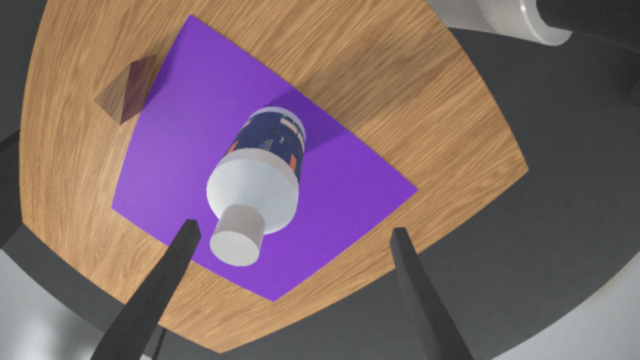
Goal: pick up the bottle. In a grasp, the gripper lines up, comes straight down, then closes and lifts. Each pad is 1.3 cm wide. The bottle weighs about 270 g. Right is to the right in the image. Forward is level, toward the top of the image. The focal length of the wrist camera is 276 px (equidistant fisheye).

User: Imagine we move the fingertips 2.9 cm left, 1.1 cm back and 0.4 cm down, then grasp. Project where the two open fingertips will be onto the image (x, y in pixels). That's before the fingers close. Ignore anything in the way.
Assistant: (164, 235) and (334, 247)

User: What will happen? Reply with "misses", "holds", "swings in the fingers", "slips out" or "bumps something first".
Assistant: holds

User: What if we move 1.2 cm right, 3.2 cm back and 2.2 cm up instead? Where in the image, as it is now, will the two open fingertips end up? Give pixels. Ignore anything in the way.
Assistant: (223, 299) and (407, 304)

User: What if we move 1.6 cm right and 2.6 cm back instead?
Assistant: (236, 262) and (409, 266)
